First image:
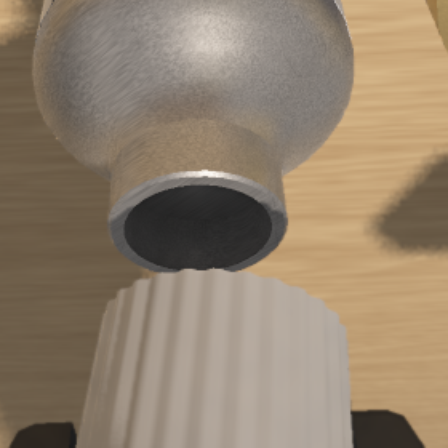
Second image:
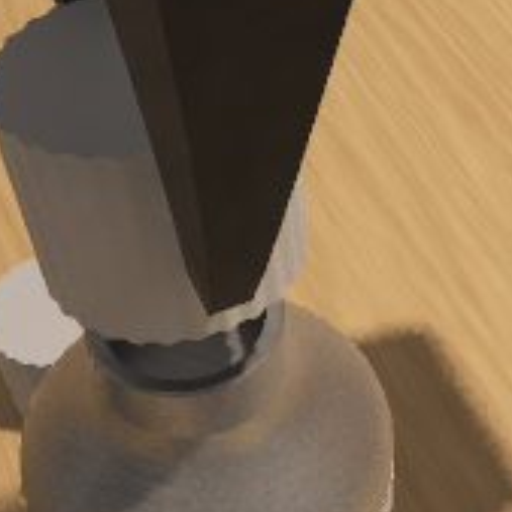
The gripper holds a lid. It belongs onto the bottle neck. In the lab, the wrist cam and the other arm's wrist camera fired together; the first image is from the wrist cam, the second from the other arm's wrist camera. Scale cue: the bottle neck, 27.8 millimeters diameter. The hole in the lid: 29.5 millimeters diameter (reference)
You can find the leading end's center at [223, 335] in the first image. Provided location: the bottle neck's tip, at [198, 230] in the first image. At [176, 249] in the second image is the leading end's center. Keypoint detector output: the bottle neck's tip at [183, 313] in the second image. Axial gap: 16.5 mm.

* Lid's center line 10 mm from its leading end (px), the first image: [217, 411]
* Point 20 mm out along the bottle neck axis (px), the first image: [201, 360]
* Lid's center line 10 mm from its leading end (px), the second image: [162, 186]
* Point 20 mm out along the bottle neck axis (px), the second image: [165, 212]
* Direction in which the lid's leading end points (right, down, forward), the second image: [0.06, 0.65, 0.76]
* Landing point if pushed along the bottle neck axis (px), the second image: [191, 330]
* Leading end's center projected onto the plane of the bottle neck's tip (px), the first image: [218, 230]
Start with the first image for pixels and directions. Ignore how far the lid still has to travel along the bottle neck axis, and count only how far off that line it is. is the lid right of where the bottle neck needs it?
yes
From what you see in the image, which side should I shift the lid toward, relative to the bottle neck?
The left
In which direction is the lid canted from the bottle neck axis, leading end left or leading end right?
Right
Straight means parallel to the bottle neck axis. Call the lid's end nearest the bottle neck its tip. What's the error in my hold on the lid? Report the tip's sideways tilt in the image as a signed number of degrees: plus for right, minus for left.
7°
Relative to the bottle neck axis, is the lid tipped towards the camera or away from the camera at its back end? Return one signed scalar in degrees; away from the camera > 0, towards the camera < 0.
0
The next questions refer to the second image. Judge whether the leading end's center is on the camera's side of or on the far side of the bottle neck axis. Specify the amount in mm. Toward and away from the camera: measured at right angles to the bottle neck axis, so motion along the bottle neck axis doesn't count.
3.1 mm to the camera's side
